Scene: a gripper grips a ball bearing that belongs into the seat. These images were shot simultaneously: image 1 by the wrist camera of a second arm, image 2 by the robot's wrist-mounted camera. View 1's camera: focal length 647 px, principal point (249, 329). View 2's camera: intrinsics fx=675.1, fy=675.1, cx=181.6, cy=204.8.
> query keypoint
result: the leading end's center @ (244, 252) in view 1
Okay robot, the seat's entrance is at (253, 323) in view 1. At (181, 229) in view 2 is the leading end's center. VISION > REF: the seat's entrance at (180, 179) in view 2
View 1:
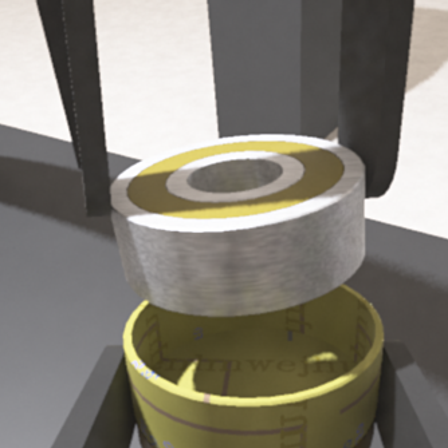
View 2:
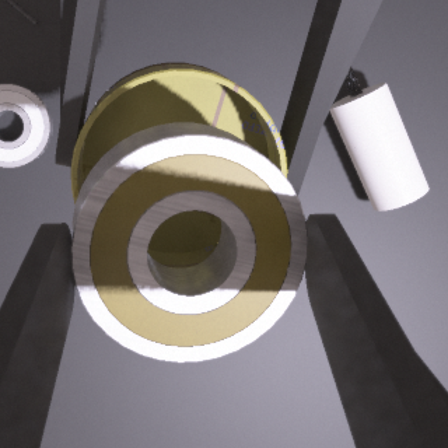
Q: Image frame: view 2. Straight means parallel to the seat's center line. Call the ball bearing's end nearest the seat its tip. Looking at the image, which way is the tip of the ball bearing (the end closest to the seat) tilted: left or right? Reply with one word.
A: left
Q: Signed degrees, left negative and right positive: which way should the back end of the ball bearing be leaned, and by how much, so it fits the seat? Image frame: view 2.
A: -4.3°
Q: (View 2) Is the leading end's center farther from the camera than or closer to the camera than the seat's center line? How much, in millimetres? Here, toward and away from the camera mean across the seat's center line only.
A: 8.2 mm farther
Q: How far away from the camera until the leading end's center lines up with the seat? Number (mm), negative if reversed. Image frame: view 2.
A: -8.2
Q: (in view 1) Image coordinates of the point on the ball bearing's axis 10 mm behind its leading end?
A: (238, 204)
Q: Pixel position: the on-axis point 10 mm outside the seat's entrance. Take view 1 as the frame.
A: (251, 277)
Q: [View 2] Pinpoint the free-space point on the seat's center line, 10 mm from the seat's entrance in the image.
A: (183, 190)
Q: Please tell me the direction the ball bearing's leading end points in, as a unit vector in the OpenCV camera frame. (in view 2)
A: [-0.14, -0.26, 0.95]
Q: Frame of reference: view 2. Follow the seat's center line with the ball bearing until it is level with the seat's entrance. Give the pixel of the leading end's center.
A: (178, 215)
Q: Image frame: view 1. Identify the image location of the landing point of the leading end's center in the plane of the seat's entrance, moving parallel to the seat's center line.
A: (245, 302)
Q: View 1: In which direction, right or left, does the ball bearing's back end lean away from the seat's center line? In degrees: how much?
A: 4.2° left
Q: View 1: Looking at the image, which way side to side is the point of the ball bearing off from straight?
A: Right
